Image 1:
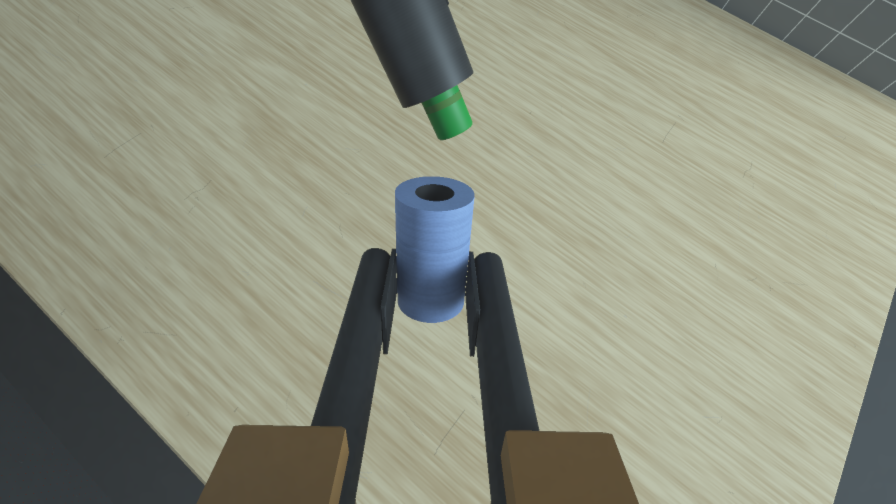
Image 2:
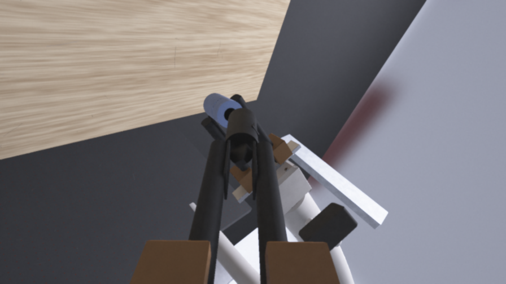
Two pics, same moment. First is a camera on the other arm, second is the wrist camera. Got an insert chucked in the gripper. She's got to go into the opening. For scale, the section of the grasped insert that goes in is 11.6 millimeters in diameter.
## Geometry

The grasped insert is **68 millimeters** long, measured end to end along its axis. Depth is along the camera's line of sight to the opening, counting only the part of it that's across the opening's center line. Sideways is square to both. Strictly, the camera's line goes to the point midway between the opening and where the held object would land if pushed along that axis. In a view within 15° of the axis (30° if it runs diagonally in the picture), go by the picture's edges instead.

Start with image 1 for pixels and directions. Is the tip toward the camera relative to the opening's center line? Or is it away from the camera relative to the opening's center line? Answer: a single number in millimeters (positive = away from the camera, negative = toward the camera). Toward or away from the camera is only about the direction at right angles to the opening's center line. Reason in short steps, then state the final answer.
Image 1: tip at (455, 131), opening at (434, 192)
Image 2: tip at (242, 113), opening at (230, 114)
Let g be the gap along the axis, d the offset away from image 1's camera, and s the offset to the right in image 1
s ≈ 5.6 mm
In image 1 it looks 18.5 mm out along the axis: 0.9 g + 0.43 d - 0.01 s = 18.5
In image 2 it looks 8.3 mm out along the axis: 0.43 g - 0.84 d + 0.33 s = 8.3
Solving: g = 19.5 mm, d = 2.3 mm
Final answer: +2.3

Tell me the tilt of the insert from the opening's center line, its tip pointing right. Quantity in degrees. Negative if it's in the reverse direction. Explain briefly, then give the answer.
Tip at (455, 131)
30 mm back along its center line: (410, 28)
If it were straight, that would be at (462, 17)
The difference has a component of 51.9 px left
At about 3.77 px/mm, that's 51.9 / 3.77 = 13.8 mm
Its back end leans asin(13.8 / 30) = 27° that way, so its tip points right
Final answer: +27

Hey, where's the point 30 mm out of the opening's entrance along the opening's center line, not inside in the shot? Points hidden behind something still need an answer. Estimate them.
(438, 95)

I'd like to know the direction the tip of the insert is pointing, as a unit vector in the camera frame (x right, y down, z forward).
[0.41, 0.79, 0.46]

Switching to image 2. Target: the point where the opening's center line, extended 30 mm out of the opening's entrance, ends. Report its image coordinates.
(244, 123)

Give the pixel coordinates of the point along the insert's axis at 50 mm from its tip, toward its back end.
(241, 146)

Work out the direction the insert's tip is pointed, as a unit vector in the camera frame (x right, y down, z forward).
[-0.02, -0.55, 0.83]

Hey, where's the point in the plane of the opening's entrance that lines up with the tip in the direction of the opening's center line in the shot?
(233, 109)

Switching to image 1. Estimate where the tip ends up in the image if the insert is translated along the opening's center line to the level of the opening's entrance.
(451, 190)
